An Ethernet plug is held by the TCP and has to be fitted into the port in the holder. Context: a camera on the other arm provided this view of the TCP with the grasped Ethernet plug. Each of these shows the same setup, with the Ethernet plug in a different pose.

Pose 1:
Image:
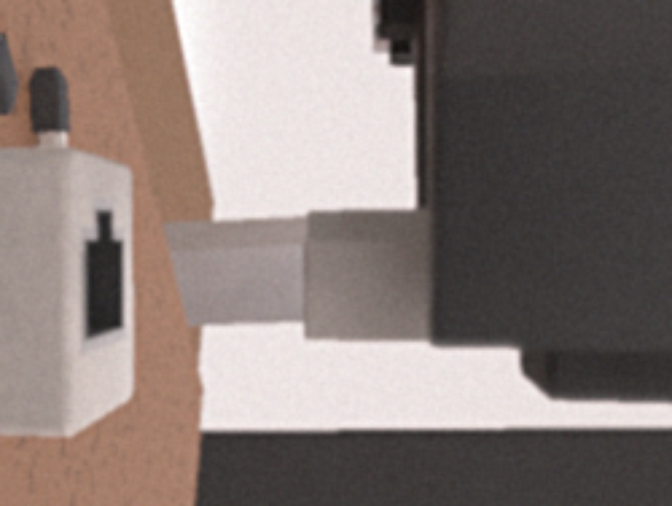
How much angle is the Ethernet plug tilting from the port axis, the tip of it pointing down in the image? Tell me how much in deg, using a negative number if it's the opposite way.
0

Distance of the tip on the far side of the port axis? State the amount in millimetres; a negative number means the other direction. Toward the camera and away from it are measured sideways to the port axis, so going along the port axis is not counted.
0.0
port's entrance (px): [104, 286]

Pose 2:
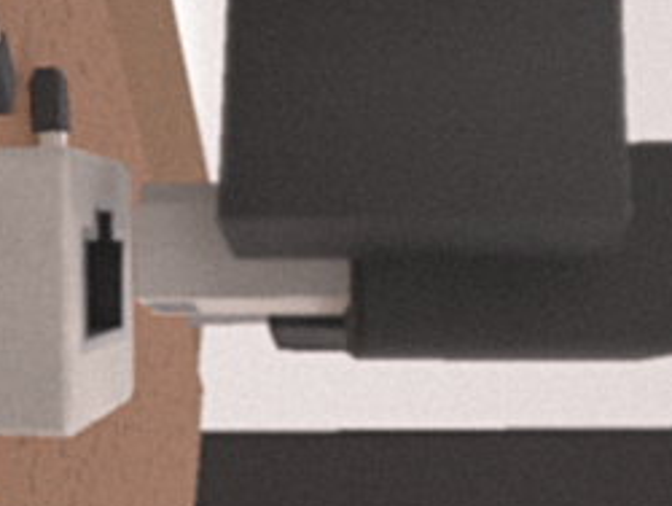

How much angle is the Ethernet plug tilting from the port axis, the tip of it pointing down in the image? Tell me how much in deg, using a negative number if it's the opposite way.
1

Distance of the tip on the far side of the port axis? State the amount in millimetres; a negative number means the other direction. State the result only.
0.6
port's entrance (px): [104, 286]

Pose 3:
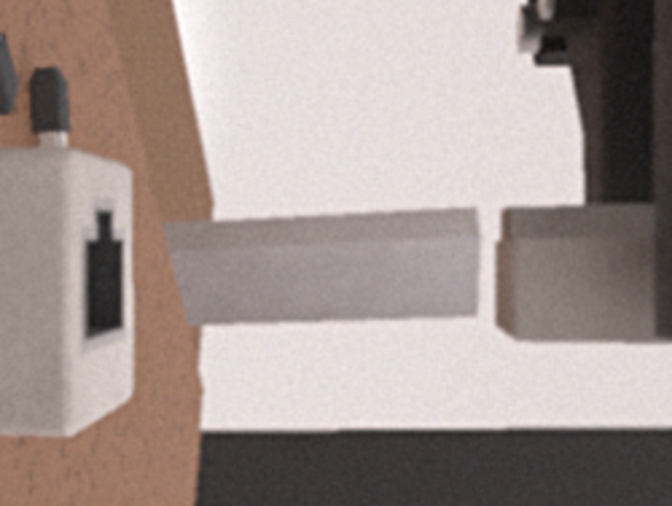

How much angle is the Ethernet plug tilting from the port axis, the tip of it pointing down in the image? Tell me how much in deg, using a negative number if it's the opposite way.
0

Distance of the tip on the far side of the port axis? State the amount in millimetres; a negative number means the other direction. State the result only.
0.0
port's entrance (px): [104, 286]

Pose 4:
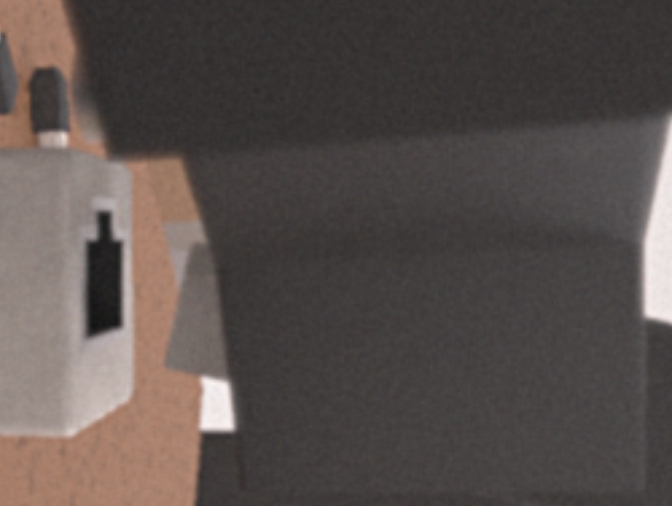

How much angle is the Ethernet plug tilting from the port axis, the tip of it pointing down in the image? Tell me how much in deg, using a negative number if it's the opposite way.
-12

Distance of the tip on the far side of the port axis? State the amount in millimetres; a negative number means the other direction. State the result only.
0.2
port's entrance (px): [104, 286]

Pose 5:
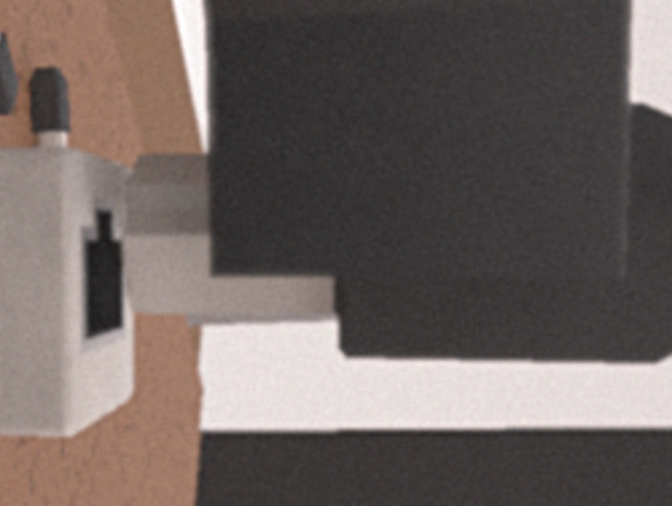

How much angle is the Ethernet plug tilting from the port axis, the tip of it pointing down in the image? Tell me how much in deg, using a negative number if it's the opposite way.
0

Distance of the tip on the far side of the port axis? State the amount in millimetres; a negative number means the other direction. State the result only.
2.4
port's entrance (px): [104, 286]

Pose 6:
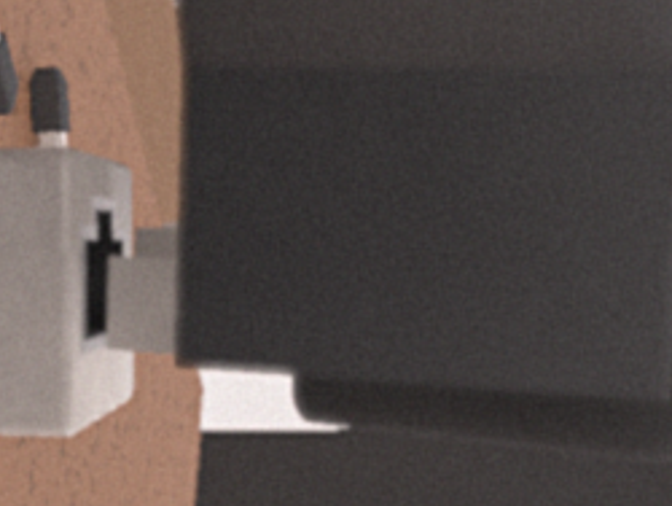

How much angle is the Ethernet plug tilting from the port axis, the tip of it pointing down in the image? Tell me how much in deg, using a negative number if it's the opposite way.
-2

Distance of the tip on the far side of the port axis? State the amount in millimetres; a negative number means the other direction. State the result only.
1.4
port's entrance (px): [104, 286]

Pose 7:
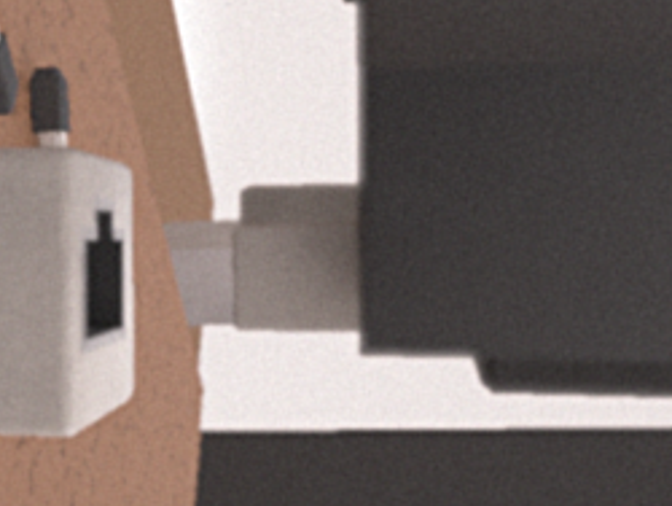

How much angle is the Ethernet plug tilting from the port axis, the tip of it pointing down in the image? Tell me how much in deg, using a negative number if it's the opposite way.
0

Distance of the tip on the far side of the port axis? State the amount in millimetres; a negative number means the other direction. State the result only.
-5.0
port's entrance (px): [104, 286]
